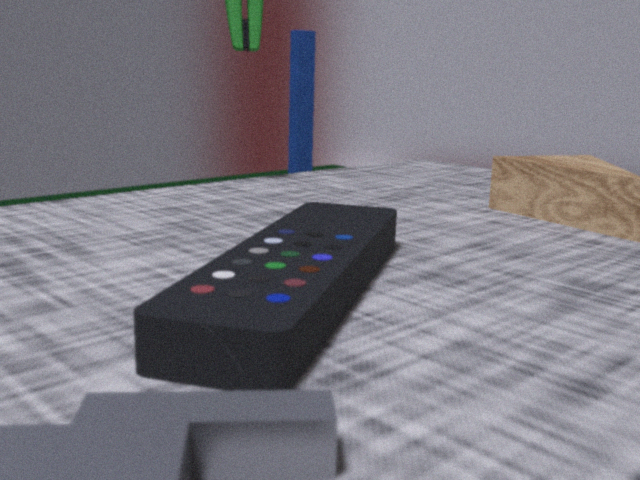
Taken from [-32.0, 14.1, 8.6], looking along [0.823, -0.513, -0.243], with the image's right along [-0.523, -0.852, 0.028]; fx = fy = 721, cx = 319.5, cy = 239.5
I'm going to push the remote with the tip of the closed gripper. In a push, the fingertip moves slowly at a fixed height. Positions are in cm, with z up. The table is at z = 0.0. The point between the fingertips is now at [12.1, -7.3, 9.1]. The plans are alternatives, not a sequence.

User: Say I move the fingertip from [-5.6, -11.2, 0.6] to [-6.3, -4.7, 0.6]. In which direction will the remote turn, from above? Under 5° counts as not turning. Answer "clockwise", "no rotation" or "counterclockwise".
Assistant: counterclockwise

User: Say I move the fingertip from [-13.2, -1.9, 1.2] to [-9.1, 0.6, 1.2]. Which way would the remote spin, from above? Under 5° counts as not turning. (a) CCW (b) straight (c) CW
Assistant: a

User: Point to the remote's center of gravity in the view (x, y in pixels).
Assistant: [299, 269]

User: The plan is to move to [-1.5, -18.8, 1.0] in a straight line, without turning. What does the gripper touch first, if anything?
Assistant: The triangular block

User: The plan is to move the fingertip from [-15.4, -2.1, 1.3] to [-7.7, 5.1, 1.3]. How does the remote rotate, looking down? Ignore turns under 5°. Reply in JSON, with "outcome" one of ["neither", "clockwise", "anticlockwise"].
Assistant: {"outcome": "clockwise"}

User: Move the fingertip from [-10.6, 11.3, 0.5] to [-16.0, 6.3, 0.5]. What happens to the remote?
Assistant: It slides, and turns counterclockwise by about 20° (seen from above).

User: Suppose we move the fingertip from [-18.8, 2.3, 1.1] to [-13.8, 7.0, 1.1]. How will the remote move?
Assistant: It slides, and turns clockwise by about 20° (seen from above).

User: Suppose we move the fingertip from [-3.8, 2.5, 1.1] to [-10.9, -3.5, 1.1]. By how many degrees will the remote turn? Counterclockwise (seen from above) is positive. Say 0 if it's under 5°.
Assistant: -41

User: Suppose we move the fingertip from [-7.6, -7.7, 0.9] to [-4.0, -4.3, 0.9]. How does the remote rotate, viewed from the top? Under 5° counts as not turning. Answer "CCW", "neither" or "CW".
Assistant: CCW

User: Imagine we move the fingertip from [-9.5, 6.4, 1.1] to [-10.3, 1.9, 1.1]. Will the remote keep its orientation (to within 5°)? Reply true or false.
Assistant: false
